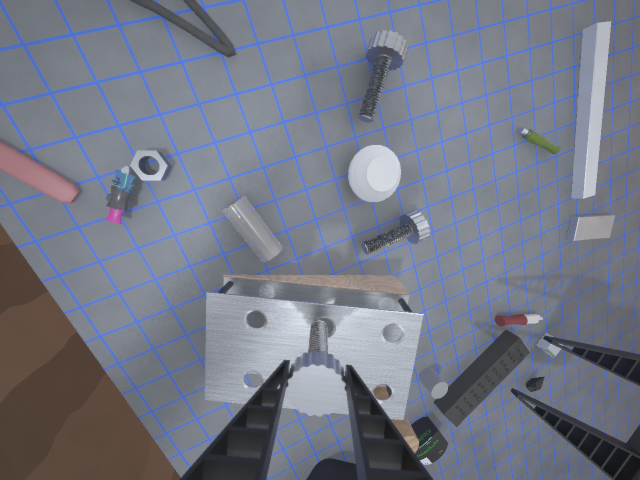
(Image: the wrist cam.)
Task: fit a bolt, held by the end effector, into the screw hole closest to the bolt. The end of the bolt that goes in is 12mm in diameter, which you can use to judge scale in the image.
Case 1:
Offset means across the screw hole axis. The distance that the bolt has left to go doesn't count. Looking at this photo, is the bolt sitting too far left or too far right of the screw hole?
It's sitting too far left.
